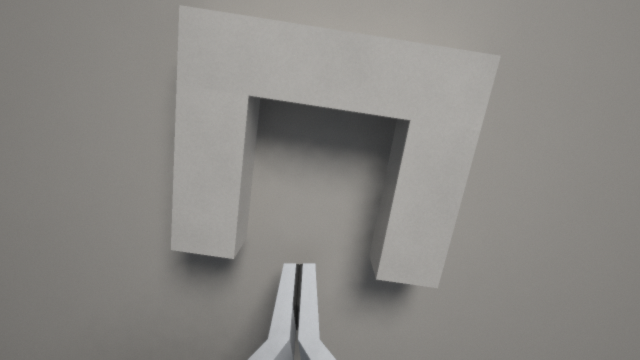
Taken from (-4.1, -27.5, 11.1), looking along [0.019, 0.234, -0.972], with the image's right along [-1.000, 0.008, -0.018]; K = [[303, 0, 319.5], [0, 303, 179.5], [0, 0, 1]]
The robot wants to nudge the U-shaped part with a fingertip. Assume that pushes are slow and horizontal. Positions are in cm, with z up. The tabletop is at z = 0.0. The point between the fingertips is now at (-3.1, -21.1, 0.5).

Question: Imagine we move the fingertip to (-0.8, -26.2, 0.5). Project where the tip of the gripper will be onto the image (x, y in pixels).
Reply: (231, 145)

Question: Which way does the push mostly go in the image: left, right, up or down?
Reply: up

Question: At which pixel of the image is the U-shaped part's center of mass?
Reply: (325, 137)

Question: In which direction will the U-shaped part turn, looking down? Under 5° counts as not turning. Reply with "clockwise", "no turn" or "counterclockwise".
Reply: clockwise

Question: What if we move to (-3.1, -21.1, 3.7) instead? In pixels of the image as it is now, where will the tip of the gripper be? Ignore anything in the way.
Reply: (291, 339)
